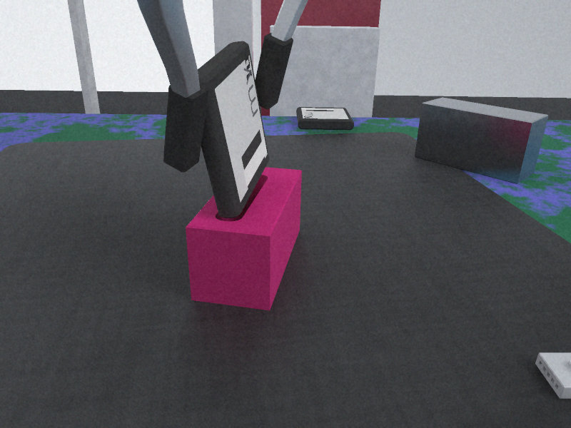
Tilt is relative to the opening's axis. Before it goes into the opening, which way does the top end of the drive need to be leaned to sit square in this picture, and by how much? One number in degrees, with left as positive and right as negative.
-10°
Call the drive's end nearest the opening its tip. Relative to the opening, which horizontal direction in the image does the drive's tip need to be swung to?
Left
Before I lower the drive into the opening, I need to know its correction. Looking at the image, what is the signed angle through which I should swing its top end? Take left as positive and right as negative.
-10°
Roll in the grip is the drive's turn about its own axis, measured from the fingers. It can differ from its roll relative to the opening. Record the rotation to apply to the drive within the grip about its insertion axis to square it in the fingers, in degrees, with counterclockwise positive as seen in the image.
-15°
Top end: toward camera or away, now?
toward
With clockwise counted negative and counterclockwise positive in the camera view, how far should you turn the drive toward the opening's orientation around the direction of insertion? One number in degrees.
+2°
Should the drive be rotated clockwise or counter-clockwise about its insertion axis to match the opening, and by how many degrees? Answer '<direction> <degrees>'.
counter-clockwise 2
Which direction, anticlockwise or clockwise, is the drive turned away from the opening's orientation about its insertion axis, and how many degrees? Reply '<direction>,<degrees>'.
clockwise,2
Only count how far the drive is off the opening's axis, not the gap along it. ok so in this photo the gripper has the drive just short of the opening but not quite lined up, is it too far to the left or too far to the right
too far to the right
